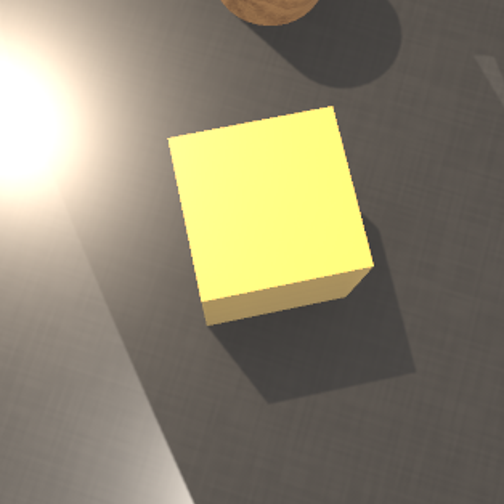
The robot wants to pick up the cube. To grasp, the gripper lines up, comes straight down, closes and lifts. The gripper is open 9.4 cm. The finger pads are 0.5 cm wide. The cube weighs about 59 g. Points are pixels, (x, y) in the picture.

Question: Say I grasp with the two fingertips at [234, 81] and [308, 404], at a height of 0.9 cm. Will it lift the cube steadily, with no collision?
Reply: Yes.
